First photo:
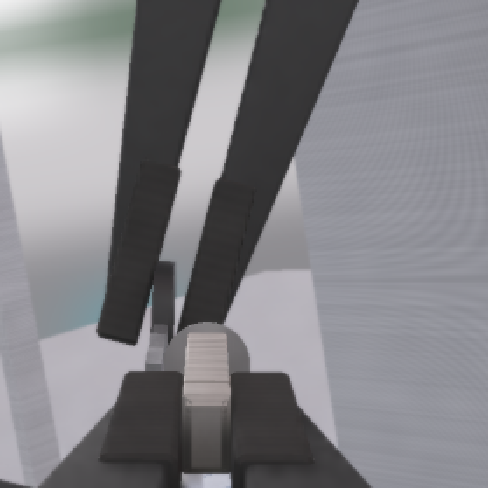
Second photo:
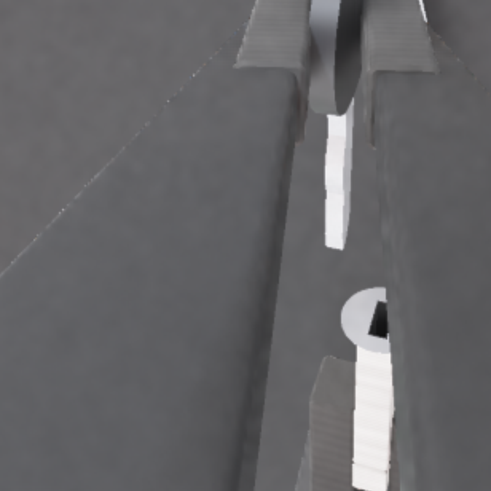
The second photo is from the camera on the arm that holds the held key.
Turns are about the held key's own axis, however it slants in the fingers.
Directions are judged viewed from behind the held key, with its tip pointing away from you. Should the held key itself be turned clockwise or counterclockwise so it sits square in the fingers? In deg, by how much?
12 degrees counterclockwise
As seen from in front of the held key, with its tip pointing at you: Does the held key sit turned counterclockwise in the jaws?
yes
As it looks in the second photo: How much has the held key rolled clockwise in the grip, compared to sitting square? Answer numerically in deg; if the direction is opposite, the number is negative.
12
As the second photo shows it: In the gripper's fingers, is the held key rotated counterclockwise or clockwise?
clockwise
